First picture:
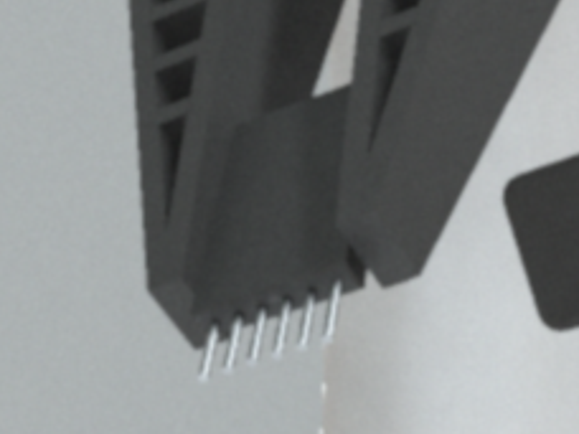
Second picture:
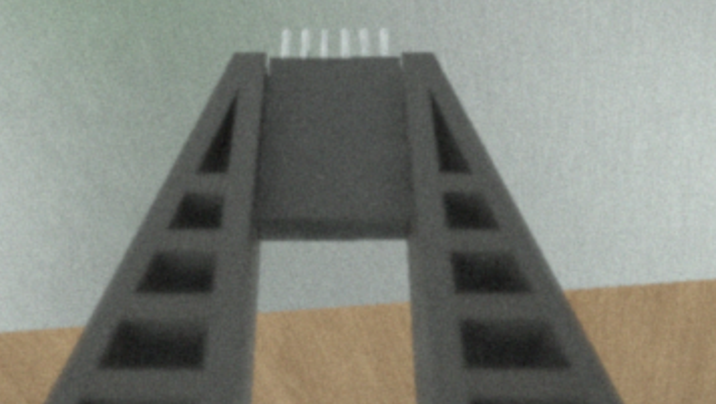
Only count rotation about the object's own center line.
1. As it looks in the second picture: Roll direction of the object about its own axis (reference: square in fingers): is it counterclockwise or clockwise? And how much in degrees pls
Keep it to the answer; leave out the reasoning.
Counterclockwise, 0.9°

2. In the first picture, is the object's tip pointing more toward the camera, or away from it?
Toward
